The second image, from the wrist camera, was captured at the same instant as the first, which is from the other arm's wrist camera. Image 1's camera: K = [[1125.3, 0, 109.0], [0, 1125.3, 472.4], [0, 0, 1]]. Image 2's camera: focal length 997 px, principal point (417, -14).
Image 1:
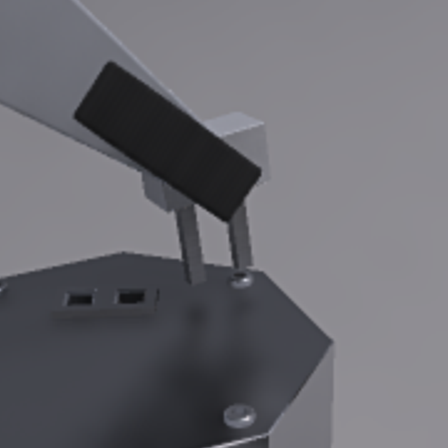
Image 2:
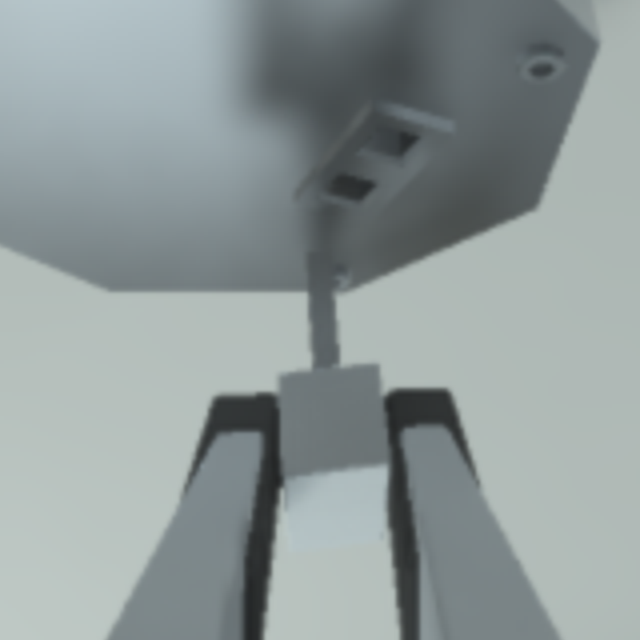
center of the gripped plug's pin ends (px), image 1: (219, 273)
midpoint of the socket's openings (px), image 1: (104, 296)
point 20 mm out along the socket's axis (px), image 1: (96, 216)
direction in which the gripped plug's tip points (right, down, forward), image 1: [0.19, 0.83, 0.53]
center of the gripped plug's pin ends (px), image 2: (319, 280)
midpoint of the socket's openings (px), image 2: (371, 170)
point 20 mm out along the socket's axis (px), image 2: (374, 310)
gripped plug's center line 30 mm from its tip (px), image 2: (334, 485)
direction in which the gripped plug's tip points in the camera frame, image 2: [-0.14, -0.67, 0.73]
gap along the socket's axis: 2.5 mm
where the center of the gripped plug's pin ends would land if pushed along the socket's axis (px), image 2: (319, 265)
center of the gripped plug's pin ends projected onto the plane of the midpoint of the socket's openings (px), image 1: (220, 283)

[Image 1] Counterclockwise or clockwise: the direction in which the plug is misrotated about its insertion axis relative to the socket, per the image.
counterclockwise

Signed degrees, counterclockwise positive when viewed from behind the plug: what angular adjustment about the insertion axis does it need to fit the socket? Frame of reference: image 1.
-26

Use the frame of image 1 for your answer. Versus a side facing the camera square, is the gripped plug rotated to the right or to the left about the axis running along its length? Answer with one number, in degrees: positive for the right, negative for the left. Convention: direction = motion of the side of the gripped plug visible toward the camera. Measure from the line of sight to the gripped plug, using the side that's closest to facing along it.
21

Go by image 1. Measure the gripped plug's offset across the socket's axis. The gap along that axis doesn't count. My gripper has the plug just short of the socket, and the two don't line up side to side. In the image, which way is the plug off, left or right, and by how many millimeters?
Right, 26.9 mm

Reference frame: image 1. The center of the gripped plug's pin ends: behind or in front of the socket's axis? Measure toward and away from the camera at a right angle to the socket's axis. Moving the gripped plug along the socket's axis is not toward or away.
behind

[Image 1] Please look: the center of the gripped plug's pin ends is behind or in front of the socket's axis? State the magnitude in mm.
behind, 2.3 mm
